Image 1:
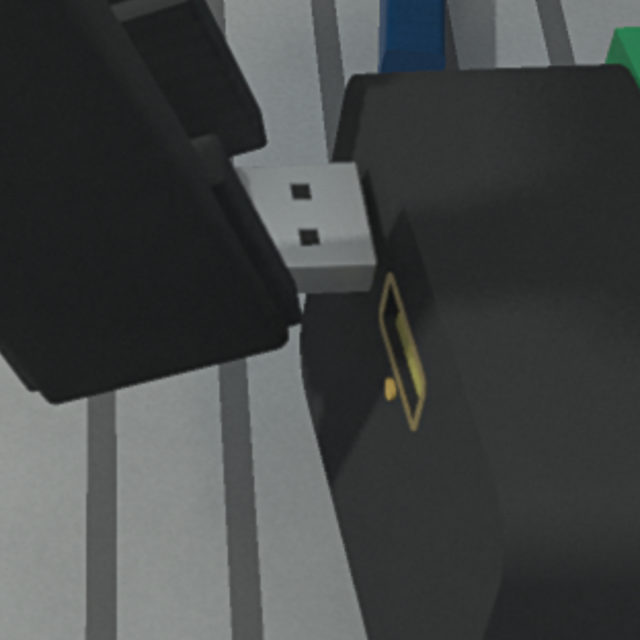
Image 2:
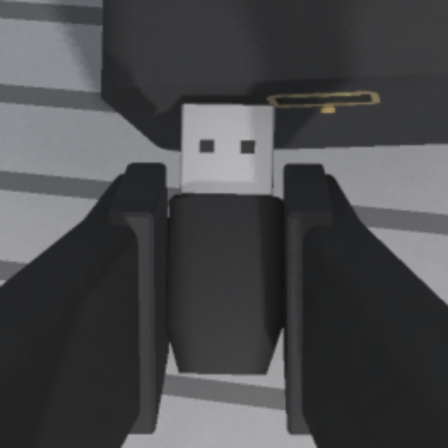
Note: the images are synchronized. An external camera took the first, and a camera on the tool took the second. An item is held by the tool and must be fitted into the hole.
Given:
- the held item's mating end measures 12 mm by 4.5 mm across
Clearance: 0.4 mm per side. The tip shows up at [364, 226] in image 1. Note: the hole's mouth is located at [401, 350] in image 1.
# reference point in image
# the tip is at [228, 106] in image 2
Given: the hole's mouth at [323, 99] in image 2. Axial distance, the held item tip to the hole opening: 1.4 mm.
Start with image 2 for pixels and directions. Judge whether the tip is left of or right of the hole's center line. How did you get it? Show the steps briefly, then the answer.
Tip at [228, 106], hole at [323, 99]
Gap along the axis ≈ 1.4 mm
Pushed straight in, it lands at [228, 96]
Its miss has a component of 95.0 px left
Scale that way ≈ 7.55 px/mm
Offset = 95.0 / 7.55 = 12.6 mm
=> Left

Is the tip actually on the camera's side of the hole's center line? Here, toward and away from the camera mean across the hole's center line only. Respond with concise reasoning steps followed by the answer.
Image 2: tip at [228, 106], hole at [323, 99]
Image 1: tip at [364, 226], hole at [401, 350]
Let g be the gap along the axis, d the offset away from image 2's camera, and s the offset to the right in image 2
s ≈ -12.6 mm
In image 2 it looks 0.7 mm out along the axis: 0.97 g + 0.23 d + 0.01 s = 0.7
In image 1 it looks -11.7 mm across the axis (down is positive): 0.55 d + 0.84 s = -11.7
Solving: g = 1.3 mm, d = -2.0 mm
=> Yes

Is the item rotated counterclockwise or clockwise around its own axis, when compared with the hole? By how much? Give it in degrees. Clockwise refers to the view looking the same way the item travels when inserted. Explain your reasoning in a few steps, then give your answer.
Across its tip, its midline runs from [183, 105] to [274, 107]
Matched to the hole, that would run from [184, 107] to [273, 106]
So it's rolled about 9° clockwise
=> Clockwise, 9°

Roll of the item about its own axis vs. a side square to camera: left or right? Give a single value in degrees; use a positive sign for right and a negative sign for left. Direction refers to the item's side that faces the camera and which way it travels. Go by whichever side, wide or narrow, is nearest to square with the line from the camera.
-1

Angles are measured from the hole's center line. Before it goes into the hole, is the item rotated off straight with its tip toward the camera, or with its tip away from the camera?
It's rotated with its tip toward the camera.

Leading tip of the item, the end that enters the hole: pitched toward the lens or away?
Toward the lens

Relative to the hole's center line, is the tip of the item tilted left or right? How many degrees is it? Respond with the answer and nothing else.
Right, 1°

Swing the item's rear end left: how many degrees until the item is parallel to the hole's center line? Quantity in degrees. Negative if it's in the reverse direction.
-1
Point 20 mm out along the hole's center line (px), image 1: [179, 357]
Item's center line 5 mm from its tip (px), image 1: [309, 228]
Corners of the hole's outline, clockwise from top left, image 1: [390, 279], [423, 385], [413, 423], [382, 318]
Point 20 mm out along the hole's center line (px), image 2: [326, 250]
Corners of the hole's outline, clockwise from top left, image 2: [273, 97], [370, 93], [373, 102], [279, 105]
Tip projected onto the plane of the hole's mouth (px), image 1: [379, 225]

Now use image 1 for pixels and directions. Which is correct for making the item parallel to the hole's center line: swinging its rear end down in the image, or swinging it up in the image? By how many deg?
0°
